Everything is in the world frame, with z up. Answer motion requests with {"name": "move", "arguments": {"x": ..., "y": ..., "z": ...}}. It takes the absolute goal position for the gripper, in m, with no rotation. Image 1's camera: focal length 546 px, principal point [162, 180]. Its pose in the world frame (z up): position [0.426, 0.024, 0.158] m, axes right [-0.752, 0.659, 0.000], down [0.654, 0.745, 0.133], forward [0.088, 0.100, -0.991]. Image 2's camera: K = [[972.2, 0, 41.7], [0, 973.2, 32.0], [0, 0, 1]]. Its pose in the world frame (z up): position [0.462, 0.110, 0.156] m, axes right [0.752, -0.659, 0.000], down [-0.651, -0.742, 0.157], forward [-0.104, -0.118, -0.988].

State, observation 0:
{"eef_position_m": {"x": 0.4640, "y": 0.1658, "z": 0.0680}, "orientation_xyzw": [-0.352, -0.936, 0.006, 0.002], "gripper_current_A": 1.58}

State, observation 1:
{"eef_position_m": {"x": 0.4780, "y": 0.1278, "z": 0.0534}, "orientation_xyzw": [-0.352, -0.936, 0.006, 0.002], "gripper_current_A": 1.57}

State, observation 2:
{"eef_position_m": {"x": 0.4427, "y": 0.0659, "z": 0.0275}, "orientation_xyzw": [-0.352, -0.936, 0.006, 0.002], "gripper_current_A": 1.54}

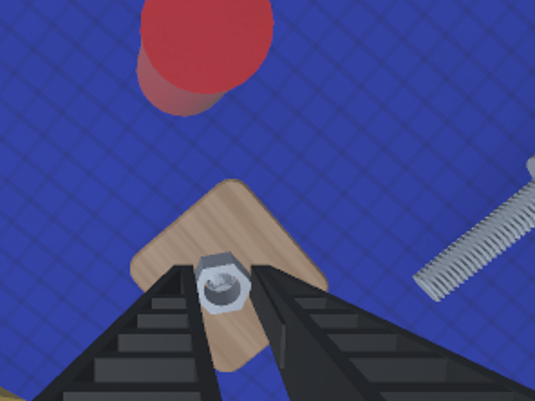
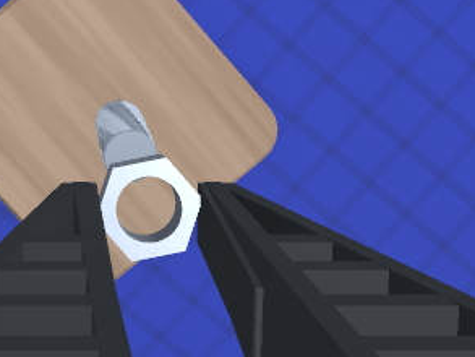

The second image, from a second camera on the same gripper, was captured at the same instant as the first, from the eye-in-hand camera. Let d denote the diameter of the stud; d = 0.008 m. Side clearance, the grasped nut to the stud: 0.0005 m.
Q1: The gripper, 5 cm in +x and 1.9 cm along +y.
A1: {"name": "move", "arguments": {"x": 0.4927, "y": 0.0849, "z": 0.0275}}

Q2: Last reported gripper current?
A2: 1.54 A
